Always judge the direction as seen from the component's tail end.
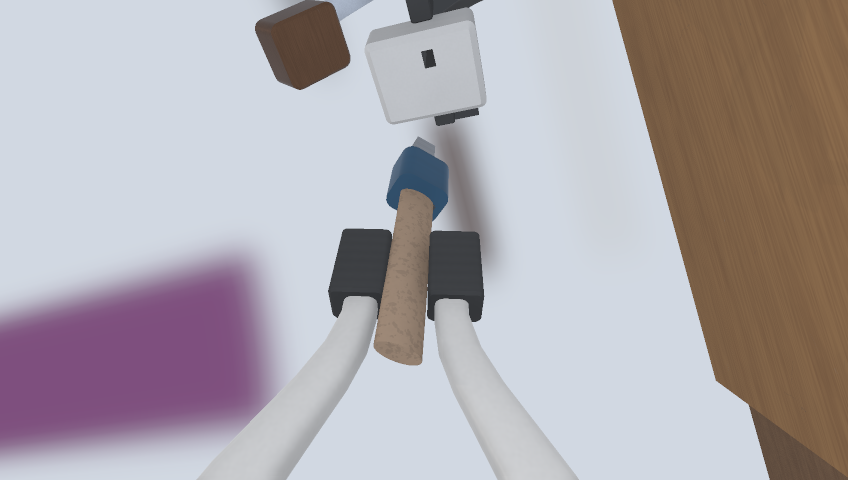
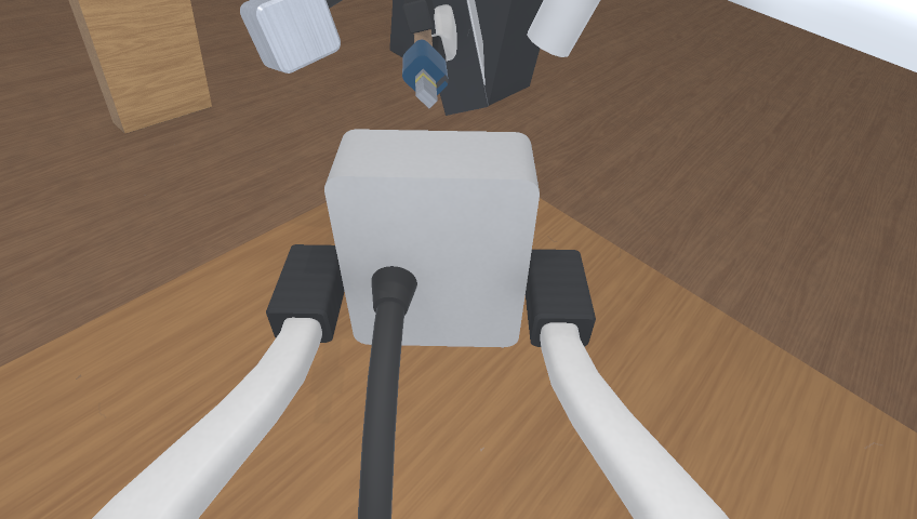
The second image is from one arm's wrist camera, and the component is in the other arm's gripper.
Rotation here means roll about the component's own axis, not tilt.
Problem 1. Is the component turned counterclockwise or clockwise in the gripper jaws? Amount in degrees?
Clockwise, 30°
